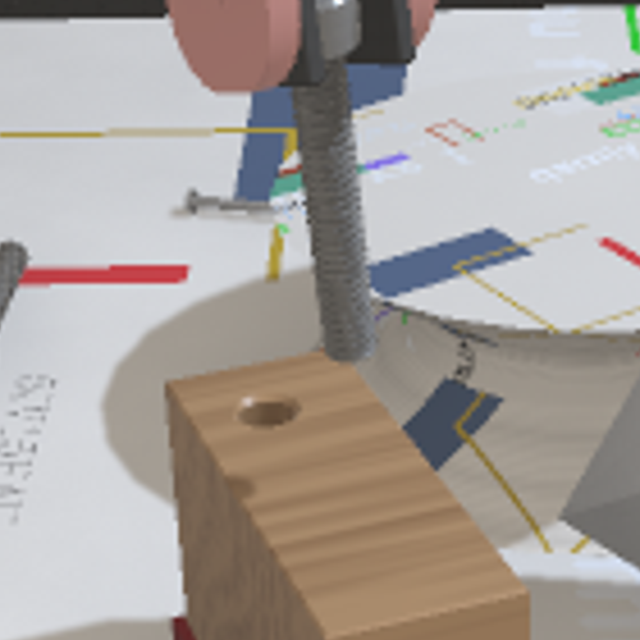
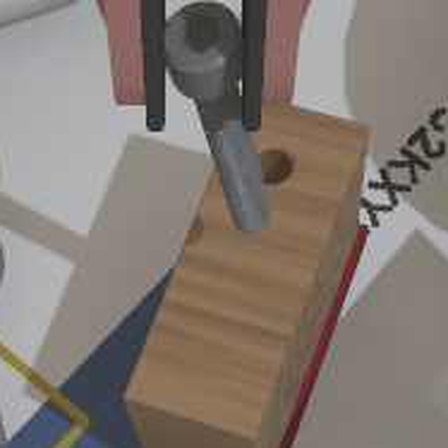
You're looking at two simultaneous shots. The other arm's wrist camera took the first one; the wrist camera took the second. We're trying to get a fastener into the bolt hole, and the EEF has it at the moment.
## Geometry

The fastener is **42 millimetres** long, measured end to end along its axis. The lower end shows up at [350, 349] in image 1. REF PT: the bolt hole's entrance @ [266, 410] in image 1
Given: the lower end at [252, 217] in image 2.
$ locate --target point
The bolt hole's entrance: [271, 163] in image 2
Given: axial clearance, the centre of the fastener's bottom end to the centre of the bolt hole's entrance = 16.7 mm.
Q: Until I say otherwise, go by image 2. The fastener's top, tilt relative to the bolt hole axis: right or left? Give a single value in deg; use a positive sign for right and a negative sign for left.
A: -7
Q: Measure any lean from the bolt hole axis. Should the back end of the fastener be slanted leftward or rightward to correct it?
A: It should be slanted rightward.
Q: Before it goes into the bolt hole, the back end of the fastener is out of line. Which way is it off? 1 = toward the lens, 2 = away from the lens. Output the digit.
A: 1
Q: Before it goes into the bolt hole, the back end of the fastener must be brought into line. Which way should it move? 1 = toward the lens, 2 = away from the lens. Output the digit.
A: 2
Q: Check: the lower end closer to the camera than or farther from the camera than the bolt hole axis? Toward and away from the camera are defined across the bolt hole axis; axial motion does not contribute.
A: Closer
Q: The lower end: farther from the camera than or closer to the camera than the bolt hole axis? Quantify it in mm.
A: Closer, 20.0 mm
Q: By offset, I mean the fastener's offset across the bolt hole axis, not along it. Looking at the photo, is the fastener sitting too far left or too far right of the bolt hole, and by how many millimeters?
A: Too far left, 3.4 mm
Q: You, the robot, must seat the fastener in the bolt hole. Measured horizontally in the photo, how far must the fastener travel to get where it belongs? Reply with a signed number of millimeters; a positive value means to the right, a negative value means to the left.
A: +3.4 mm
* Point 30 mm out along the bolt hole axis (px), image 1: [251, 172]
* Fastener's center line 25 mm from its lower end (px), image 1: [325, 141]
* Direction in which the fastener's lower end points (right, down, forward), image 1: [0.10, 0.74, 0.66]
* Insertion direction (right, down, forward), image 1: [0.04, 0.81, 0.59]
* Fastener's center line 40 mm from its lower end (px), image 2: [201, 42]
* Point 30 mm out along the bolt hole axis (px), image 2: [268, 39]
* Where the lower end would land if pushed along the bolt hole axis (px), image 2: [255, 272]
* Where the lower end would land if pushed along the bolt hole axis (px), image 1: [356, 482]
